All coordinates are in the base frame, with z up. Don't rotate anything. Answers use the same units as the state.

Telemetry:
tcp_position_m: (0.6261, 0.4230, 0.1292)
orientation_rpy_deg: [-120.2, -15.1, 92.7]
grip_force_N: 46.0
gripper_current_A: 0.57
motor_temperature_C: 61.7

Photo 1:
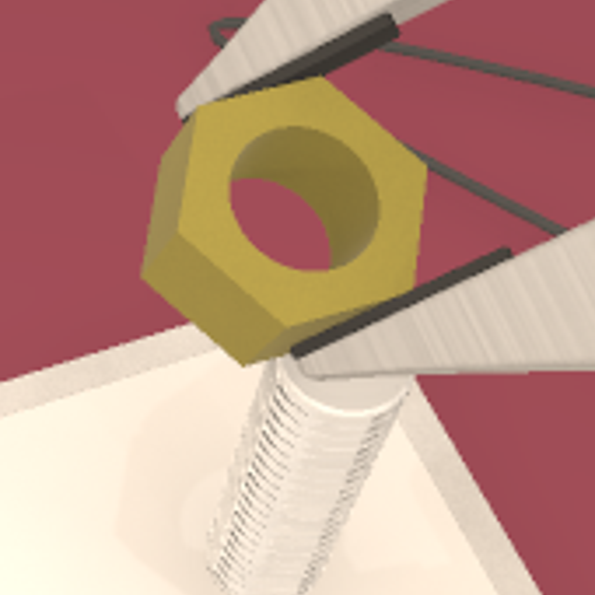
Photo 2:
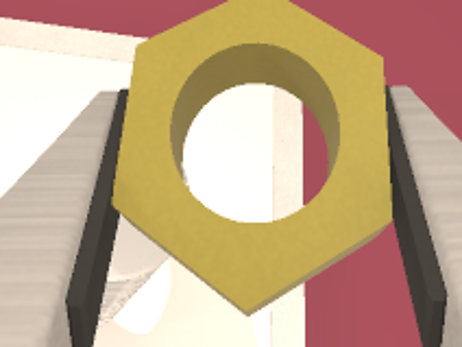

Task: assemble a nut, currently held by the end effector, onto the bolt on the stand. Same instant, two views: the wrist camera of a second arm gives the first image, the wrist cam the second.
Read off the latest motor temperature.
61.7 C

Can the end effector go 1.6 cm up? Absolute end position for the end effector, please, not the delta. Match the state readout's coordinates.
(0.6261, 0.4230, 0.1452)
